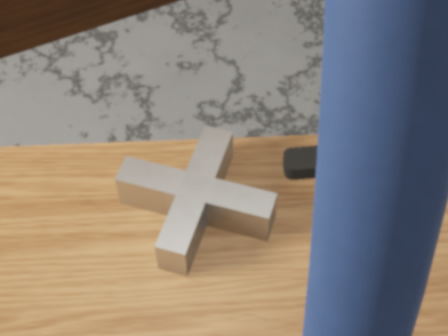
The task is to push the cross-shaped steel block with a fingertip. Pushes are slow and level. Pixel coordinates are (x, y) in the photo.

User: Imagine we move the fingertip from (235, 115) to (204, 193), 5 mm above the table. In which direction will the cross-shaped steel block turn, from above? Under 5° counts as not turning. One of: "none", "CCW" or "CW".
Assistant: none

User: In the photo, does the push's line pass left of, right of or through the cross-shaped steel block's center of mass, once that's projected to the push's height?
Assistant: Through it

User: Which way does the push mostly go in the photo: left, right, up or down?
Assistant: down
